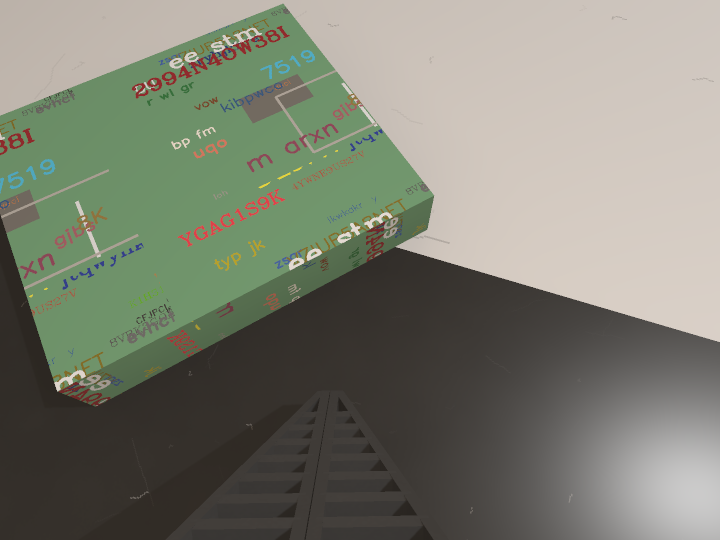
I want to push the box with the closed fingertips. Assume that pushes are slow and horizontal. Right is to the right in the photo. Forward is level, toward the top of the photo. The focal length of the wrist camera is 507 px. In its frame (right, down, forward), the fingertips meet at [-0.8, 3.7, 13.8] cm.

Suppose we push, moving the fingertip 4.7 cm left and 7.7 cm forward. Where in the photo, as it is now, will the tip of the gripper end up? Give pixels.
[198, 175]

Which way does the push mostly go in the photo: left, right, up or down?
up

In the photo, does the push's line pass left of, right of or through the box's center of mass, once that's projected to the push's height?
Through it

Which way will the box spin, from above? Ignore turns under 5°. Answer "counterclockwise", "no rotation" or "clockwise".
no rotation

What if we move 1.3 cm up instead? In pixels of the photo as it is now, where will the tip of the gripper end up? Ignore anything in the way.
[327, 395]

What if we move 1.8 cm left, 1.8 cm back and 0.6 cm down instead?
[261, 479]

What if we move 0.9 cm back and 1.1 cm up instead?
[327, 432]
